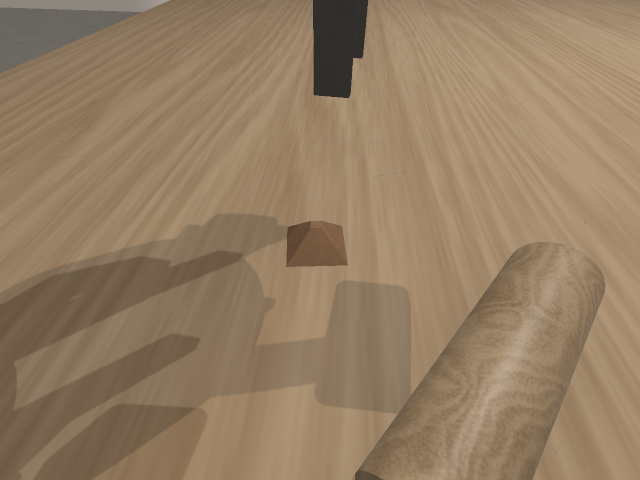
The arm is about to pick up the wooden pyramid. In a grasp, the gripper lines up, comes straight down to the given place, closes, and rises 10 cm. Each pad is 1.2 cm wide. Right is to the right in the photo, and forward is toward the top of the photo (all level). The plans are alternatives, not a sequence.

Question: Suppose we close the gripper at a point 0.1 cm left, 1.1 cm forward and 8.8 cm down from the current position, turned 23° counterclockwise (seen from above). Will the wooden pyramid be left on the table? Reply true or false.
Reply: true

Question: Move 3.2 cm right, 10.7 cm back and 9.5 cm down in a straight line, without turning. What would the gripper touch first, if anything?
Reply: The wooden rod

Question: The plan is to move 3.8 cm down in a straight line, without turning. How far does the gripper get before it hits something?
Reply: All the way
